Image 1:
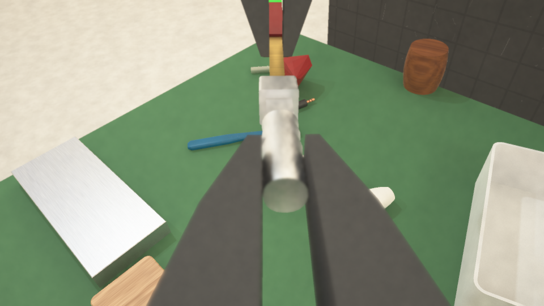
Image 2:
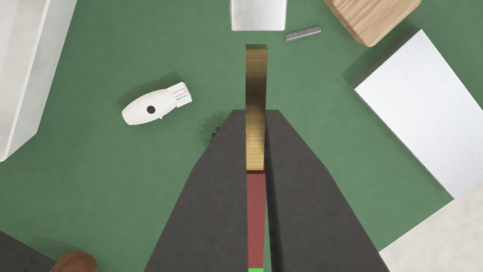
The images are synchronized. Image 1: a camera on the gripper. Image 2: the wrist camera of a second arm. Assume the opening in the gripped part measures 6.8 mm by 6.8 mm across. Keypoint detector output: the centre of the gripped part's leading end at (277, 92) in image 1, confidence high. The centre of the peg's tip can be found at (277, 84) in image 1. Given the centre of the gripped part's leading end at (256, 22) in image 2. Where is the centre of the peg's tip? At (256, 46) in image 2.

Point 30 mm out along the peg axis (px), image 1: (279, 124)
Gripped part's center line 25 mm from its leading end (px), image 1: (279, 120)
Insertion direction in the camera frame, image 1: [-0.01, -0.64, 0.77]
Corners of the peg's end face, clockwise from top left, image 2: (245, 43), (266, 43), (267, 49), (245, 49)
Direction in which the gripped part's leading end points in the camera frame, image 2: [0.01, 0.80, 0.60]
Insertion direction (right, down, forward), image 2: [0.00, 0.87, 0.49]
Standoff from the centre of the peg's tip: 7.1 mm
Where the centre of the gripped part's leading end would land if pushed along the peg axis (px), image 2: (256, 46)
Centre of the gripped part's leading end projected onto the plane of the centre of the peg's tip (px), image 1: (277, 84)
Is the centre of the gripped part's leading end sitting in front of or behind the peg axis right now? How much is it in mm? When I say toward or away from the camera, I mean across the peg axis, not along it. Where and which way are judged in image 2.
0.1 mm behind
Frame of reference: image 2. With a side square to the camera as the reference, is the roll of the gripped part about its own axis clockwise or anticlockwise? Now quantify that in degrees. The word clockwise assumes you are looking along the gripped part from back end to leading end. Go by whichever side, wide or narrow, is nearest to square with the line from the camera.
3° anticlockwise
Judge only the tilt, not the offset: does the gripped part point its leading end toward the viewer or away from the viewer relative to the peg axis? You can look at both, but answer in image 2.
Away
